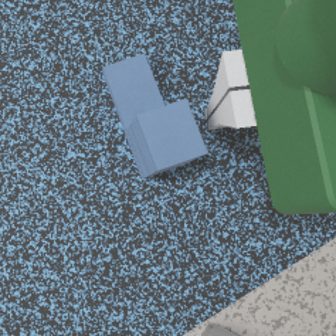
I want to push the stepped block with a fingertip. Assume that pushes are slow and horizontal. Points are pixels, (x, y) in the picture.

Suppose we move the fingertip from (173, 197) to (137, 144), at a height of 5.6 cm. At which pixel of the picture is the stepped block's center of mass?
(156, 132)

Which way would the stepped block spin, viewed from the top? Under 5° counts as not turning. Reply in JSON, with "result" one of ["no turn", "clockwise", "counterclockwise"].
{"result": "clockwise"}
